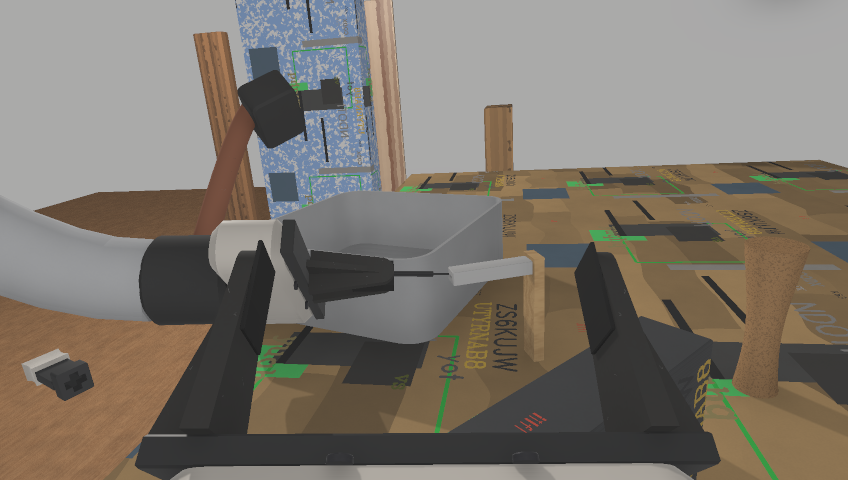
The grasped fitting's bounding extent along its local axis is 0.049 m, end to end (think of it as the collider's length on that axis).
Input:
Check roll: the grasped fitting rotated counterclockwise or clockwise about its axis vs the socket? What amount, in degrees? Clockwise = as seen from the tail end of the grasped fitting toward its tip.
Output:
Hard to tell from this view: somewhere between 9° clockwise and 54° counterclockwise. I'd look again from closer, or from another side.

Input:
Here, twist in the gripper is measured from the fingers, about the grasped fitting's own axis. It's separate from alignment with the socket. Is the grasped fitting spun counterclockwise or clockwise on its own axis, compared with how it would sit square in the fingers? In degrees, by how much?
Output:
Can't tell exactly from this view: somewhere between 30° clockwise and 33° counterclockwise. I'd look again from closer, or from another side.

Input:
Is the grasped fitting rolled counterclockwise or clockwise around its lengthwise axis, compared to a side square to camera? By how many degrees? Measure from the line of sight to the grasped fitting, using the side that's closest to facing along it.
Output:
Can't tell exactly from this view: probably between 19° clockwise and 44° counterclockwise. I'd look again from closer, or from another side.

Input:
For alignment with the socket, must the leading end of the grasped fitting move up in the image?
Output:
no

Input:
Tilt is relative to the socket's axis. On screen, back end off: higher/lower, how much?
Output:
Higher, 9°

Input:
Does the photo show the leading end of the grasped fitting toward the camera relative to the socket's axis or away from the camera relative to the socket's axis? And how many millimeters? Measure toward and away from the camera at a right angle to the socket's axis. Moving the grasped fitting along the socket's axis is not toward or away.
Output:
Can't tell exactly from this view: probably between 1.0 mm toward and 9.0 mm away. A closer look or another angle would help.

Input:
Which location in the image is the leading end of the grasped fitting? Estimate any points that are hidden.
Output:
[448, 274]

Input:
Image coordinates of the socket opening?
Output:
[450, 276]

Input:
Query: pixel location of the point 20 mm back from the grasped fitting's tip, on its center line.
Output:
[413, 273]

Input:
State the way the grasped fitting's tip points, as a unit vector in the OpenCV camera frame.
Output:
[0.99, 0.01, 0.11]

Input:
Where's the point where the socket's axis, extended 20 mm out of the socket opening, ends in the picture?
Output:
[416, 281]

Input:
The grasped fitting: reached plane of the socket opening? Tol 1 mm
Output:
yes

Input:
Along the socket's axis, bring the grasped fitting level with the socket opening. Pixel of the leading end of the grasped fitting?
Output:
[448, 274]

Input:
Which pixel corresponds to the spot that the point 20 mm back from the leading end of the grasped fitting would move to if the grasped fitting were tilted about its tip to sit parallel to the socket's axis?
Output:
[414, 279]

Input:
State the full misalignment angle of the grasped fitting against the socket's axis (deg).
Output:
9
